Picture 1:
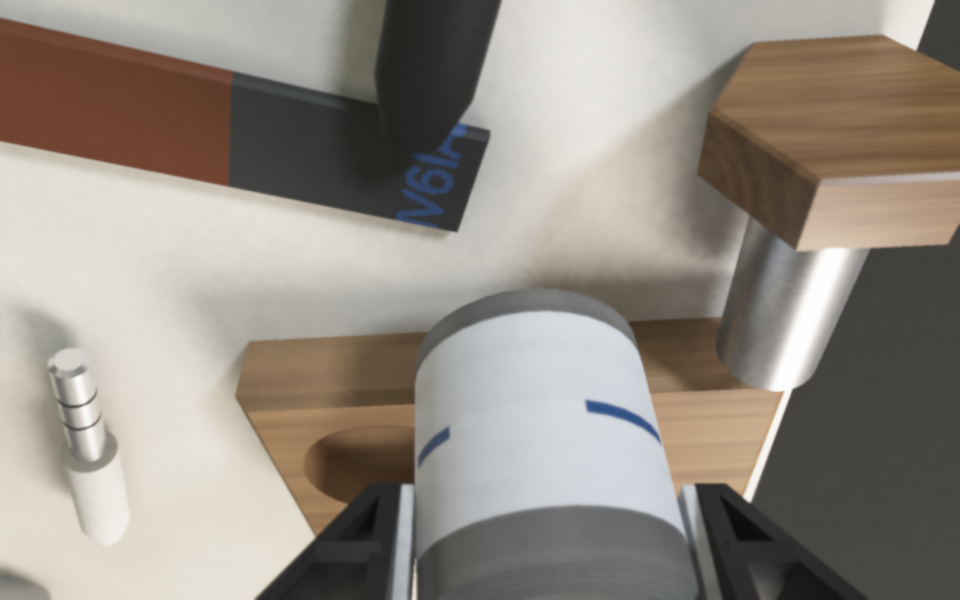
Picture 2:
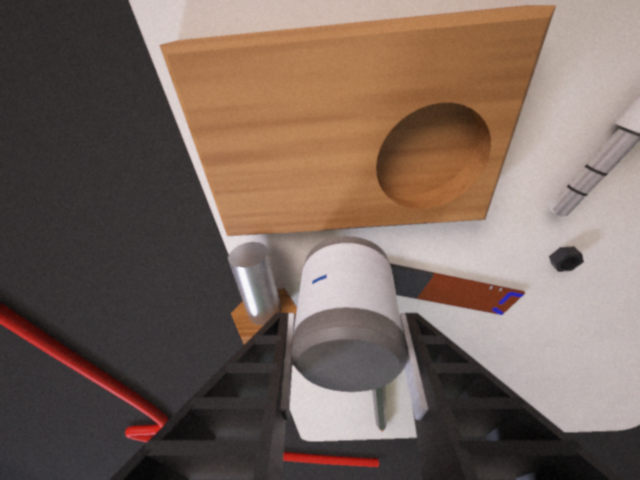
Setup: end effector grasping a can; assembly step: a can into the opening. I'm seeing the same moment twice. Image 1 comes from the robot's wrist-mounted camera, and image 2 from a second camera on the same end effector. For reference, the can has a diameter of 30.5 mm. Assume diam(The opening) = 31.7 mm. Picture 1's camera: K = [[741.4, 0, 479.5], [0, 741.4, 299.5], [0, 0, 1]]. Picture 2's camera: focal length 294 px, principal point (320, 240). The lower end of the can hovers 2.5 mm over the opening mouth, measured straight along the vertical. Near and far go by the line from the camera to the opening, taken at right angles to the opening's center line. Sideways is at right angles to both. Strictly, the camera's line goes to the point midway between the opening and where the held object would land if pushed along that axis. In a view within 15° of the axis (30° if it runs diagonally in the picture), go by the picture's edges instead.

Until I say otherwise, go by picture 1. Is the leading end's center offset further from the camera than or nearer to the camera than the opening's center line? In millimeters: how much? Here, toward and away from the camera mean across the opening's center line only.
Nearer, 40 mm
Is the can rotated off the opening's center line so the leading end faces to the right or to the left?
Left
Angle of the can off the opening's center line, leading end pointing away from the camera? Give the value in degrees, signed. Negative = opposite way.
0
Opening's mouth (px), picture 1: (391, 472)
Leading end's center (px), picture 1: (524, 351)
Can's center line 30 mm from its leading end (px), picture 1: (550, 561)
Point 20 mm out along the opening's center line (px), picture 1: (381, 582)
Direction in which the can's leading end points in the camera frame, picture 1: [-0.06, -0.75, 0.66]
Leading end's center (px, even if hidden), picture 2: (346, 266)
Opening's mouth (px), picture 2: (432, 162)
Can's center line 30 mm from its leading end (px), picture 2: (347, 340)
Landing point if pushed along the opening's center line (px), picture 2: (346, 261)
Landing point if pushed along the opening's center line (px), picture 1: (523, 338)
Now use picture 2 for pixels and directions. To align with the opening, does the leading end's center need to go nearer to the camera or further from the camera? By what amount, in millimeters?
Nearer, 28 mm
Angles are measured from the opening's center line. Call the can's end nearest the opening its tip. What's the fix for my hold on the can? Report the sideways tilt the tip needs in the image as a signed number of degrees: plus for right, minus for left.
-3°
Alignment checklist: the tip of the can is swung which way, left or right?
right
